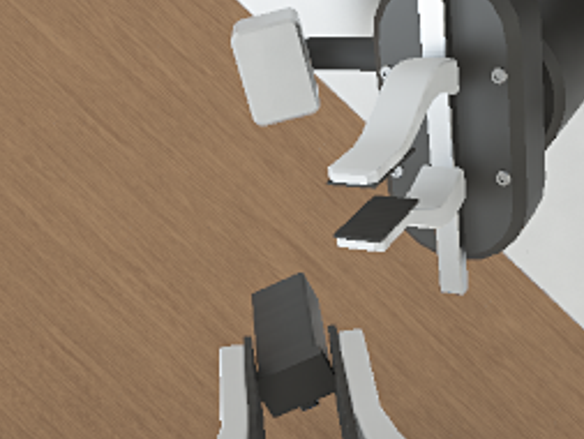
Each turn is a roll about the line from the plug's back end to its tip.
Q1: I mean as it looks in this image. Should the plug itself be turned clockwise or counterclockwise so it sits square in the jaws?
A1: Clockwise
